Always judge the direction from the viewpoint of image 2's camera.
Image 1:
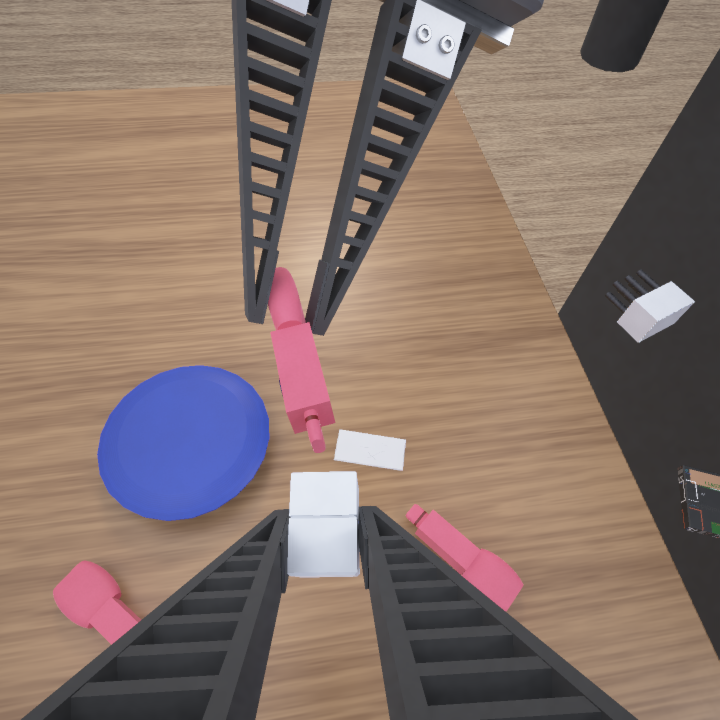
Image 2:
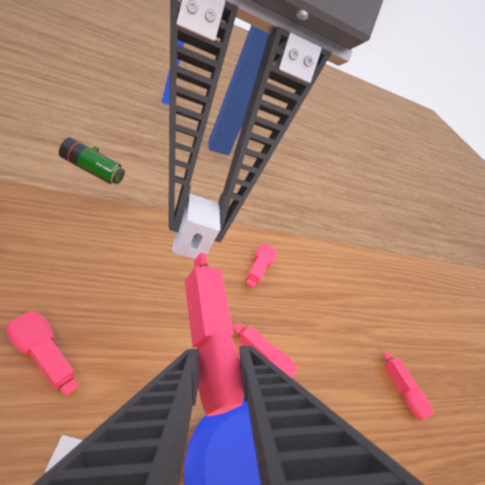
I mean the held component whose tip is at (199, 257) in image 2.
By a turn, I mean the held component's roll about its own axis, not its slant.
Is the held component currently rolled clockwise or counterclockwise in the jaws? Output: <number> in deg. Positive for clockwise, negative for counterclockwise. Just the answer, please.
28

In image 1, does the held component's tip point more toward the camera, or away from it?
Toward

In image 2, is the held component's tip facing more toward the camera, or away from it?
Away

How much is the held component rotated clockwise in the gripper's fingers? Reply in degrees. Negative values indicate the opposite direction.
28
